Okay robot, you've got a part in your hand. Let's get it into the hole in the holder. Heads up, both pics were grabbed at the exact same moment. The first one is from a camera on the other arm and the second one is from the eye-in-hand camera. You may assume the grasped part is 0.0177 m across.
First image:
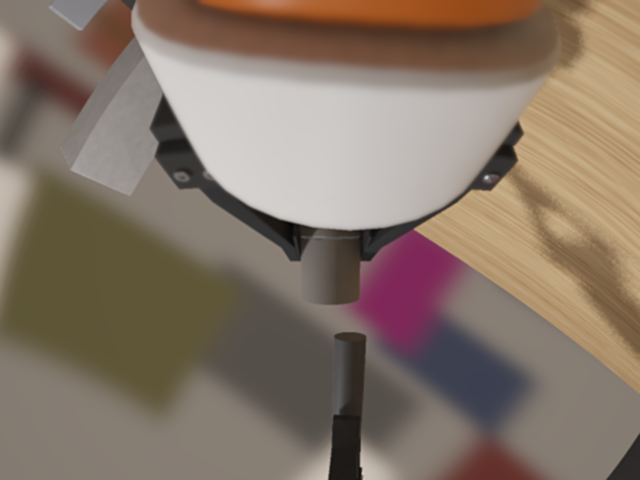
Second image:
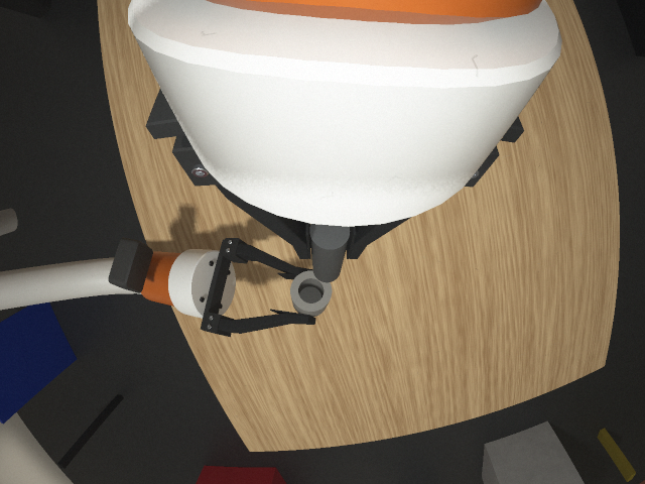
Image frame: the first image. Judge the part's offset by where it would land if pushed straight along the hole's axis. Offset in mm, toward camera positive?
-8.3 mm
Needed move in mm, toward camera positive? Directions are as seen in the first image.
8.3 mm
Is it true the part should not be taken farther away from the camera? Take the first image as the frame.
Yes
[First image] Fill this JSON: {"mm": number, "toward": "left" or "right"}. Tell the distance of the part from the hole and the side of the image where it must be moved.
{"mm": 10.6, "toward": "left"}
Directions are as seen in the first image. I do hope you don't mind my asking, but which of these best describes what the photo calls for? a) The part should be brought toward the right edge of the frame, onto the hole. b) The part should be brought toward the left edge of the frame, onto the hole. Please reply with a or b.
b
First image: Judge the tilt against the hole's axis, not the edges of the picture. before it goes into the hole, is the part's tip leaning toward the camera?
no
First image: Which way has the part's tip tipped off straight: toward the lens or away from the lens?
Away from the lens, by 2.9°.
